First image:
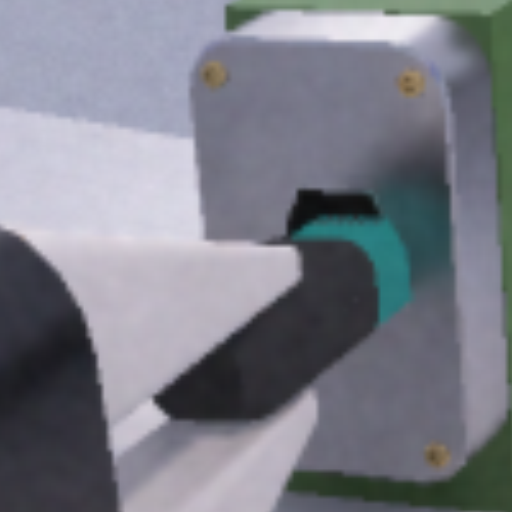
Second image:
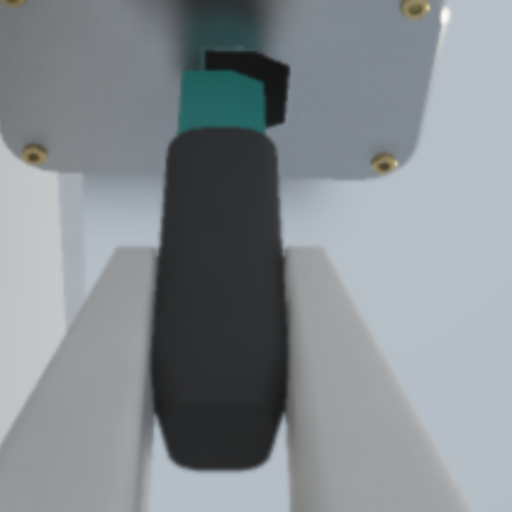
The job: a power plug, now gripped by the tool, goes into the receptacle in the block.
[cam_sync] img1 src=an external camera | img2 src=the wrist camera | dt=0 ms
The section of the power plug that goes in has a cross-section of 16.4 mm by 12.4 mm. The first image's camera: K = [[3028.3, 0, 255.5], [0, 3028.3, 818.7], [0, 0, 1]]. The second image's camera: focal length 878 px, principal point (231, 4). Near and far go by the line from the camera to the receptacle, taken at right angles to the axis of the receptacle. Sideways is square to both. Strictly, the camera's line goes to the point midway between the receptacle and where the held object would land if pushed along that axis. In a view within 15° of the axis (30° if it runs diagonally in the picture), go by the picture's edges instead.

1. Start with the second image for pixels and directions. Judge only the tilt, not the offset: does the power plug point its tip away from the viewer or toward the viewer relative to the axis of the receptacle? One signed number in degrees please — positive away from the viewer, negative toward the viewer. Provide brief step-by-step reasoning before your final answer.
If it were straight, the power plug would be seen about 43° from end-on
It's seen about 43° from end-on
Its back end leans 43 - 43 = 0°
Answer: 0
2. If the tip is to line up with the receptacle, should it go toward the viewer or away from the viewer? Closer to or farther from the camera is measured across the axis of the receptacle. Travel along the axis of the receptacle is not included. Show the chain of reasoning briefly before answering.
The second image: tip at (222, 109), receptacle at (245, 93)
The first image: tip at (358, 257), receptacle at (338, 233)
Let g be the gap along the axis, d the offset away from the second image's camera, and s the offset to the right in the second image
s ≈ -3.6 mm
In the second image it looks 2.3 mm out along the axis: 0.67 g + 0.74 d + 0.01 s = 2.3
In the first image it looks -0.5 mm out along the axis: 0.53 g - 0.71 d - 0.46 s = -0.5
Solving: g = 0.1 mm, d = 3.1 mm
Answer: Toward
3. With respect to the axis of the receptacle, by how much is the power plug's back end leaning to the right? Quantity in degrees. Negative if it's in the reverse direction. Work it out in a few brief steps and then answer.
Tip at (222, 109)
50 mm back along its center line: (219, 417)
If it were straight, that would be at (219, 417)
The difference has a component of 0.2 px to the left
At about 9.0 px/mm, that's 0.2 / 9.0 = 0.0 mm
Its back end leans asin(0.0 / 50) = 0° that way
Answer: 0
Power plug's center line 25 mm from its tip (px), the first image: (284, 313)
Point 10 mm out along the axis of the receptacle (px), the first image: (308, 255)
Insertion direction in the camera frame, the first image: [0.45, -0.46, 0.76]
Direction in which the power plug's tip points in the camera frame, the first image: [0.45, -0.46, 0.76]
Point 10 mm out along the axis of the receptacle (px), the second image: (246, 139)
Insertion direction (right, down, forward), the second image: [0.00, -0.59, 0.81]
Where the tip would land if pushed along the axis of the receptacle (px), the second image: (222, 108)
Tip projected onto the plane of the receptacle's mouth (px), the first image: (359, 257)
